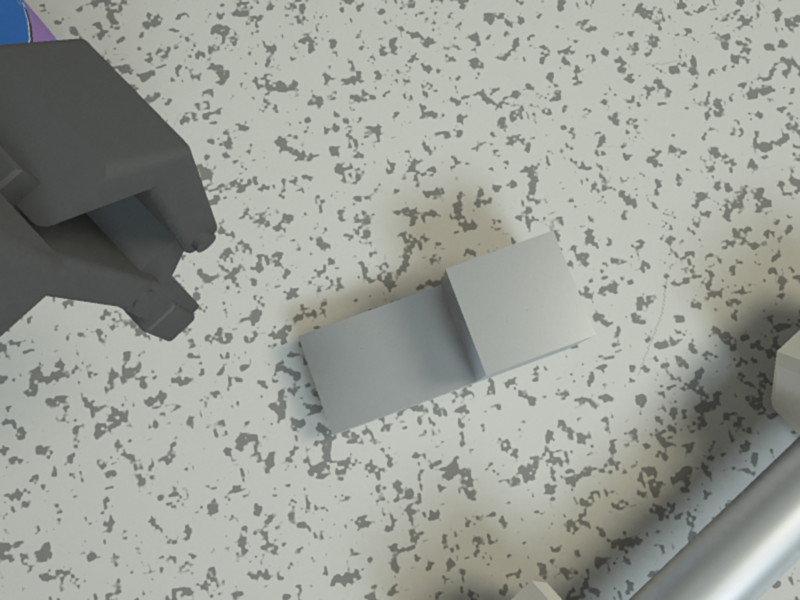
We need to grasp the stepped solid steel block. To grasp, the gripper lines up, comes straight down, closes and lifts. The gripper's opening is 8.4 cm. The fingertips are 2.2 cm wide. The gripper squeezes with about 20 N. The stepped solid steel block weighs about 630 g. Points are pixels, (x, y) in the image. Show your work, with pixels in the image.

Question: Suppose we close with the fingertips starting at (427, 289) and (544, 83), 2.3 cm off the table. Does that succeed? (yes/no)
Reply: Way in: a finger hits the stepped solid steel block at (462, 299).
Answer: no
